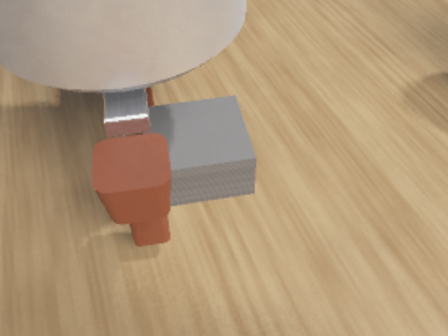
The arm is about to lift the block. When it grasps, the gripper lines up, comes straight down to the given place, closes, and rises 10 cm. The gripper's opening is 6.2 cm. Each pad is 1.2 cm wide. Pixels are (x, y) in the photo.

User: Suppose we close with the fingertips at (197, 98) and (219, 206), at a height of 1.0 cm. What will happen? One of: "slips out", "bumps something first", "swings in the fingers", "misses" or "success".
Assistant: success
